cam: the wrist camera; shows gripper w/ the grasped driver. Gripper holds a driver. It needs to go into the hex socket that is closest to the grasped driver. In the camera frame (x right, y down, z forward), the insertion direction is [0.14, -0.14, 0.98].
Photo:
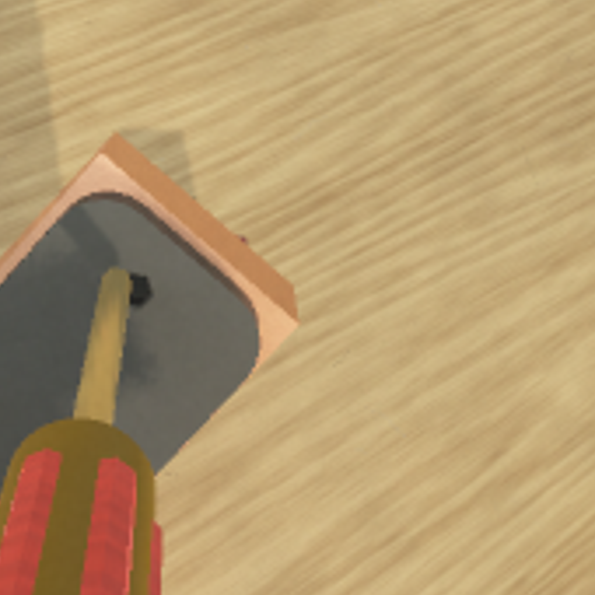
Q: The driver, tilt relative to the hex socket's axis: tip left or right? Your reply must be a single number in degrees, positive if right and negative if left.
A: -2
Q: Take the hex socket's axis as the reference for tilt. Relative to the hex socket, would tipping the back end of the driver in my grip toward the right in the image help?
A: No
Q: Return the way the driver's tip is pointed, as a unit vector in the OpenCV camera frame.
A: [0.10, -0.18, 0.98]
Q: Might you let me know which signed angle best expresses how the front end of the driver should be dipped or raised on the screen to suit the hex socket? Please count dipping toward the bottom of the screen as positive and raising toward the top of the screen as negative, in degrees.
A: +2°
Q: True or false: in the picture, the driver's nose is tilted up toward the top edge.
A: True
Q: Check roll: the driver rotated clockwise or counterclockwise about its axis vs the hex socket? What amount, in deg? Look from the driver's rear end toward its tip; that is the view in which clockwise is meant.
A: Hard to tell from this view: probably between 7 degrees clockwise and 22 degrees counterclockwise. A closer look or another angle would help.
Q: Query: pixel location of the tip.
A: (117, 280)
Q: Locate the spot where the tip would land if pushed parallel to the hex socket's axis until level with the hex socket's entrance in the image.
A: (119, 274)
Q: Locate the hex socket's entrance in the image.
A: (133, 290)
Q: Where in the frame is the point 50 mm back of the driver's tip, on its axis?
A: (88, 444)
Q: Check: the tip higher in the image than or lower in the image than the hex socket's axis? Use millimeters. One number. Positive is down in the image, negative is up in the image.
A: -2
